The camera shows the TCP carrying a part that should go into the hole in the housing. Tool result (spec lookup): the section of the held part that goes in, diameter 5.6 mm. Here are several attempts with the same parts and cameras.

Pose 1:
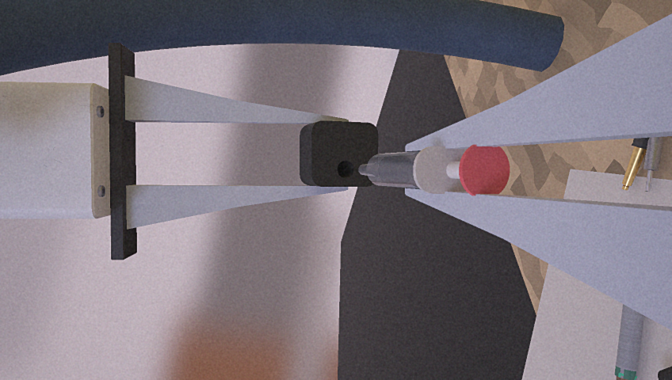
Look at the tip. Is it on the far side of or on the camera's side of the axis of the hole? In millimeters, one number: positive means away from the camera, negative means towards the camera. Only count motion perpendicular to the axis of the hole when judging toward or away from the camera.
-1

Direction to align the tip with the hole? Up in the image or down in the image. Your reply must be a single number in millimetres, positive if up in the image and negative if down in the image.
0

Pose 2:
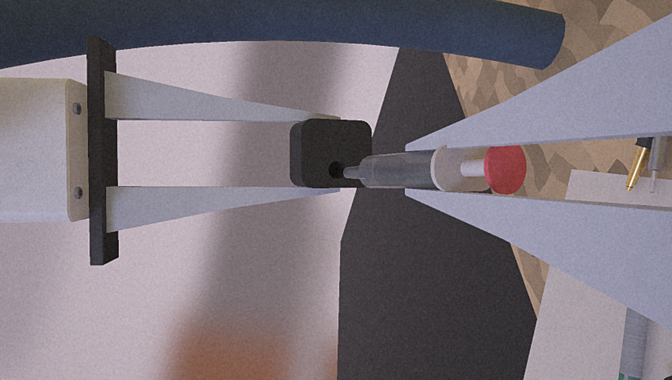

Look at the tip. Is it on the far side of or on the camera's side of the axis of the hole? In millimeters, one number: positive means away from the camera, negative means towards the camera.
-1

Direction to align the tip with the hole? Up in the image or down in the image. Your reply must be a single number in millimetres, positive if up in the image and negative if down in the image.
1

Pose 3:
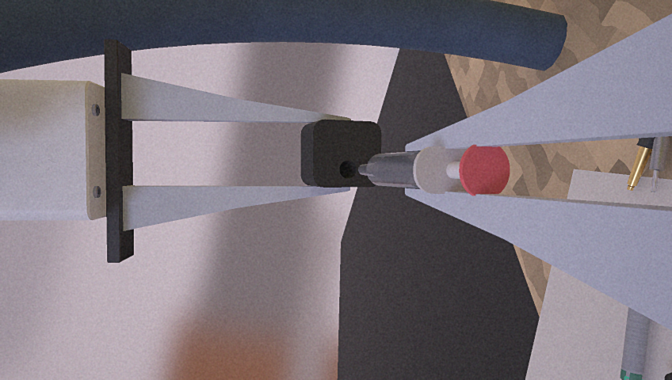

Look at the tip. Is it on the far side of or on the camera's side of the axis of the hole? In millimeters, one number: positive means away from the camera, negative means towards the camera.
0

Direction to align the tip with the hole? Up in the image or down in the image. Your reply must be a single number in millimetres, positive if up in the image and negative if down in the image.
0

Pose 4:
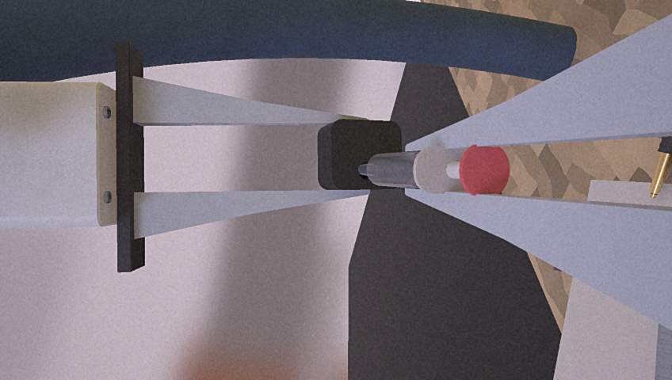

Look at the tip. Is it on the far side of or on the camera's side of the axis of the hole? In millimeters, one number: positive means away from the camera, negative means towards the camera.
-5

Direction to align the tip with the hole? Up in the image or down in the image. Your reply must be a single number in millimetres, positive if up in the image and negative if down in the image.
-1

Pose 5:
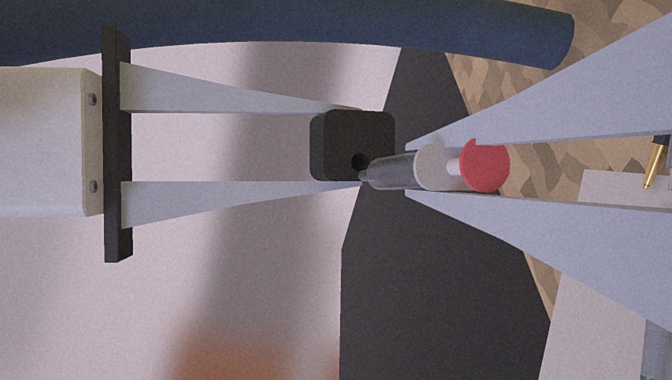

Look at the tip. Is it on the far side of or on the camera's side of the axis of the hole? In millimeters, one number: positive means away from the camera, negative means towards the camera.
-1

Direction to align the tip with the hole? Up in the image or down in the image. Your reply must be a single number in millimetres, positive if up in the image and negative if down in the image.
6
